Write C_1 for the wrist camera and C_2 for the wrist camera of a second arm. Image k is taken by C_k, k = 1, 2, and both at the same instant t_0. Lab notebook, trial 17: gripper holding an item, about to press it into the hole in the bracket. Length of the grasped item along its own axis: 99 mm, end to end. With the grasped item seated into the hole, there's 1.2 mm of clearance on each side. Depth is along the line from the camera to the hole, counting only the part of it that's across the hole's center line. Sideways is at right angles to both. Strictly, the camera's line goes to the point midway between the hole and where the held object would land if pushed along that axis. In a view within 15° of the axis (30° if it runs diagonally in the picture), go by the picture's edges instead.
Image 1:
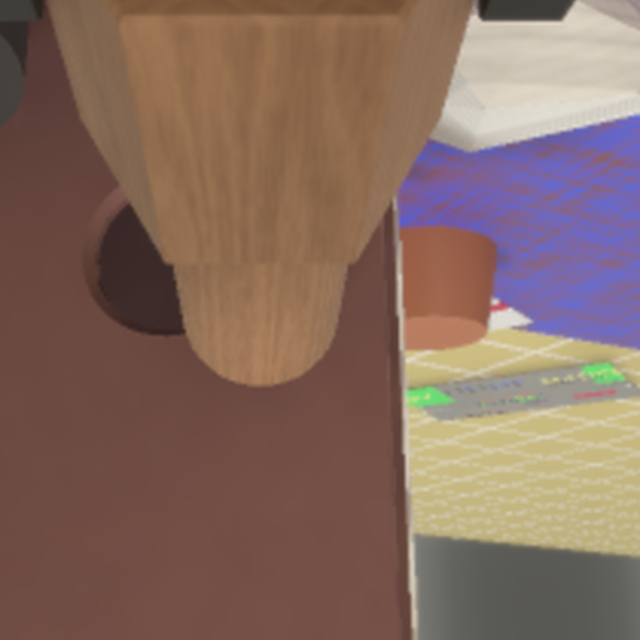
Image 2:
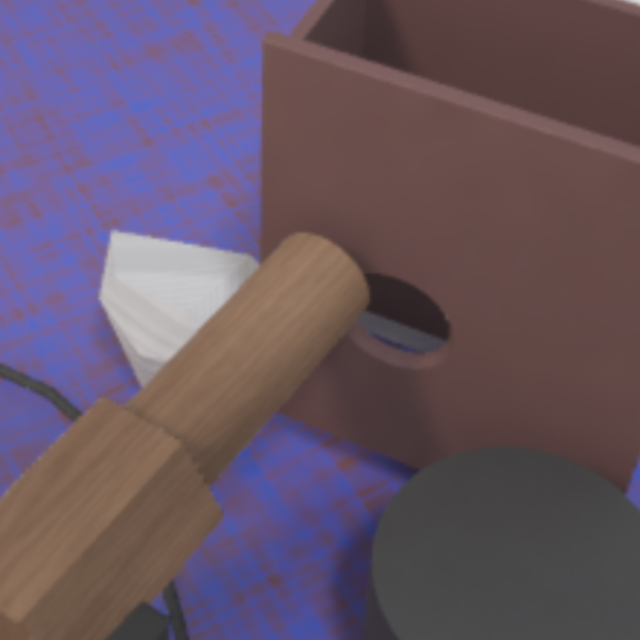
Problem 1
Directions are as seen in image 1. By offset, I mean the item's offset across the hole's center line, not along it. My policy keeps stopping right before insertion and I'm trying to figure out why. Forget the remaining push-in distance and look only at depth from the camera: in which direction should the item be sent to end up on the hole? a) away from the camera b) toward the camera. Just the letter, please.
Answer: a

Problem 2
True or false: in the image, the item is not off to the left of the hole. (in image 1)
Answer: True

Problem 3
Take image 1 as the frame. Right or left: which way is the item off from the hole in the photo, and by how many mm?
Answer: Right, 6.9 mm

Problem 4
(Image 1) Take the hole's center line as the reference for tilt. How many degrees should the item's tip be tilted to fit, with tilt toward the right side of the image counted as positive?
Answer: 8°
